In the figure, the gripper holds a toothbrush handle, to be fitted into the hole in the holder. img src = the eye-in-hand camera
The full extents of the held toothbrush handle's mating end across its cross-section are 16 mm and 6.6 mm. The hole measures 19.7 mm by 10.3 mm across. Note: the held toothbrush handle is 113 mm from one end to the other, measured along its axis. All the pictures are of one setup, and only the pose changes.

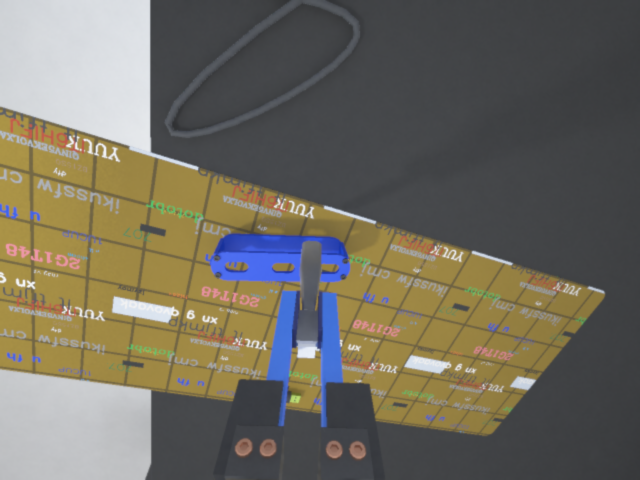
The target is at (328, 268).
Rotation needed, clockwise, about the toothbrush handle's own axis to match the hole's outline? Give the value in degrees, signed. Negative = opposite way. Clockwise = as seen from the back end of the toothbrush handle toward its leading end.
1.4
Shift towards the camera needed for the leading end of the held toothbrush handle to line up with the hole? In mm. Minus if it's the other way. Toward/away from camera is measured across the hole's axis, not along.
-29
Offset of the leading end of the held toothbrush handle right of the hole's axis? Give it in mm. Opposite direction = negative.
-9
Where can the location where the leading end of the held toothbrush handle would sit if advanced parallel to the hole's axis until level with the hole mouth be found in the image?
(311, 242)
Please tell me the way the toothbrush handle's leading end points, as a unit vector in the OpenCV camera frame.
[-0.01, -0.45, 0.89]
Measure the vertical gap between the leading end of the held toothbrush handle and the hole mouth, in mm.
1

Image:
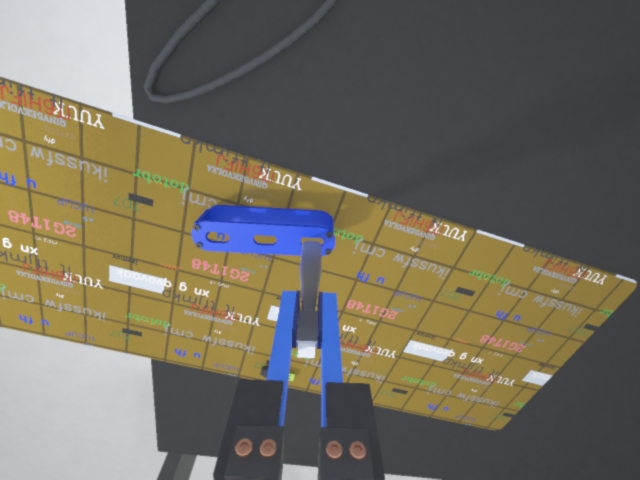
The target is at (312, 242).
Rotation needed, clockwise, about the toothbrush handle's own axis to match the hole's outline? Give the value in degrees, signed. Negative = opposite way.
0.0
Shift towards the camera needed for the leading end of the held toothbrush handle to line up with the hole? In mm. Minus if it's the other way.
0
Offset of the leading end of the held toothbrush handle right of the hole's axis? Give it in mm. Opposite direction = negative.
0
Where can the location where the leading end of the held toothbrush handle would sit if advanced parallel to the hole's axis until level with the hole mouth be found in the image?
(312, 242)
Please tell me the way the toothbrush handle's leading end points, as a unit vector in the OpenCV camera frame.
[-0.01, -0.45, 0.89]
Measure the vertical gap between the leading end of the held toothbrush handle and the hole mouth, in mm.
1

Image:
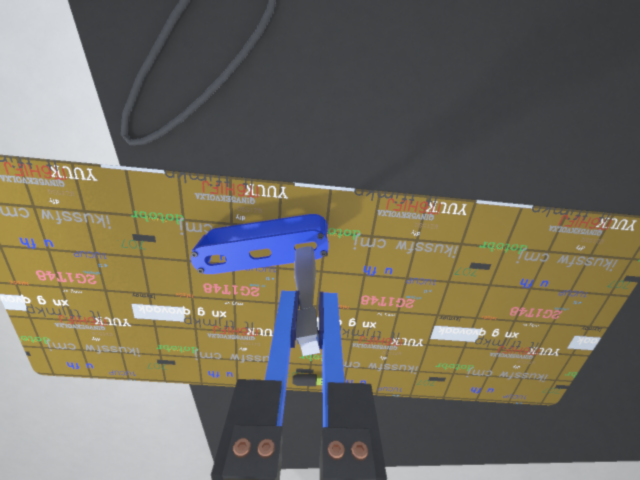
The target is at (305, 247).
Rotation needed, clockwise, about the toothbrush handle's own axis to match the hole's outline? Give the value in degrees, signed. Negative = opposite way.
0.8
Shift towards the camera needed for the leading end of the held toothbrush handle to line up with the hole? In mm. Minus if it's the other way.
2
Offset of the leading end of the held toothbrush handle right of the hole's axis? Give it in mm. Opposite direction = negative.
-1
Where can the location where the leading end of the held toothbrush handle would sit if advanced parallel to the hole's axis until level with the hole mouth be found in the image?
(304, 248)
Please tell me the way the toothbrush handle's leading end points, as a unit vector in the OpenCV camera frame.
[-0.07, -0.38, 0.92]
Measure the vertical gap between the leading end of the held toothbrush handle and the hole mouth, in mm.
1

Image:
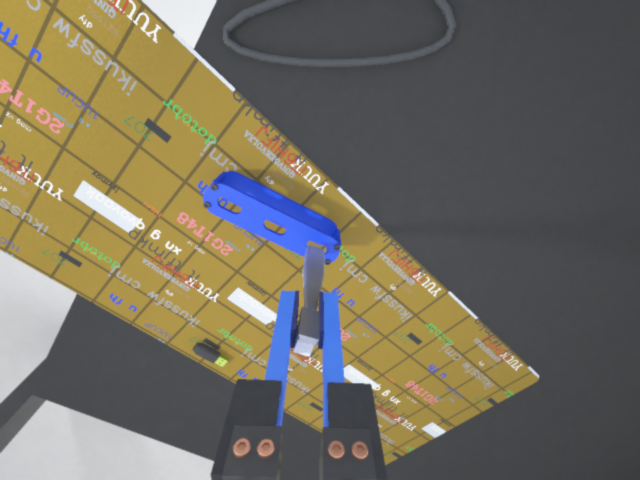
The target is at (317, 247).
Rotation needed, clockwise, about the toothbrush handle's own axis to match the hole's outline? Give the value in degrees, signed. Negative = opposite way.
9.6
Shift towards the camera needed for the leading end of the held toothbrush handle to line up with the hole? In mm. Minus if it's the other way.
1
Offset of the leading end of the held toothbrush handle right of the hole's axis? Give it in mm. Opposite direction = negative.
-2
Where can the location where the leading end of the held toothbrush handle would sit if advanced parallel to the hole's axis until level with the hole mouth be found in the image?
(315, 248)
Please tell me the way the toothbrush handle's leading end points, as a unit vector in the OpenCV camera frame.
[0.01, -0.39, 0.92]
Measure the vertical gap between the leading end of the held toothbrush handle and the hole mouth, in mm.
0
